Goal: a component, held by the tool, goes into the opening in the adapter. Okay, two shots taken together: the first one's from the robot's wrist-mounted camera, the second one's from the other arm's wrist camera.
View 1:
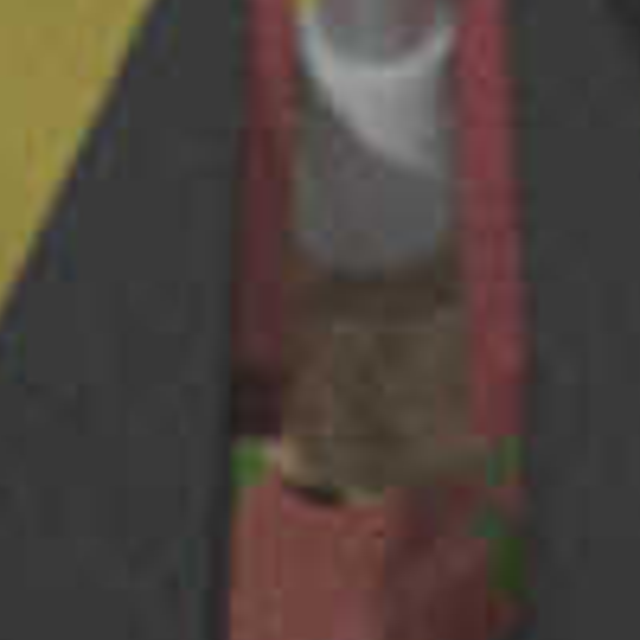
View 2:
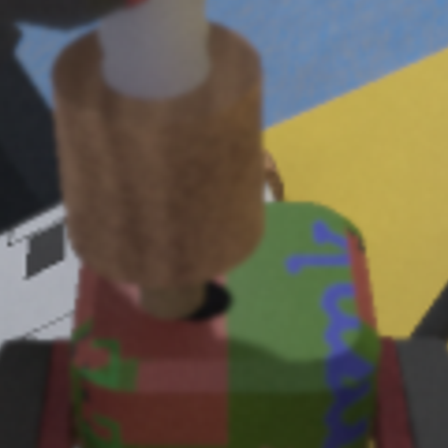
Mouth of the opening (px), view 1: (335,468)
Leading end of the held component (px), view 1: (370,470)
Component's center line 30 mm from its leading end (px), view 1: (375,130)
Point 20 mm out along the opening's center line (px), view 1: (316,255)
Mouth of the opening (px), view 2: (196,299)
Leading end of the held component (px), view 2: (170,298)
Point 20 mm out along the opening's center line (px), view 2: (196,100)
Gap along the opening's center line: 1 mm
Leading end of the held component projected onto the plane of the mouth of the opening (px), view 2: (171,306)
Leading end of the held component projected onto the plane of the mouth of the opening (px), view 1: (371,478)
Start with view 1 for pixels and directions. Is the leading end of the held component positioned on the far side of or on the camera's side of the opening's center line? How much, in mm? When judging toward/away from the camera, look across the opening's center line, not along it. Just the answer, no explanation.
Camera's side, 1 mm
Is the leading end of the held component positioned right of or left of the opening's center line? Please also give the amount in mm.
Right, 2 mm
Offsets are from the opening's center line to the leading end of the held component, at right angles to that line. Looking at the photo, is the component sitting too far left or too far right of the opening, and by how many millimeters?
Too far right, 2 mm
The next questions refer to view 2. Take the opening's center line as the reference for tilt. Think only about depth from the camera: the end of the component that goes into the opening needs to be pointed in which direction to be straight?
Toward the camera
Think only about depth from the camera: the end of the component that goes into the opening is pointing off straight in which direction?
Away from the camera
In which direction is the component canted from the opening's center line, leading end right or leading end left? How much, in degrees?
Right, 2 degrees
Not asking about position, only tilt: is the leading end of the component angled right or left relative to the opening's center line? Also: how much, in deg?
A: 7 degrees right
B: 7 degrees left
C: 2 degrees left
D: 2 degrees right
D
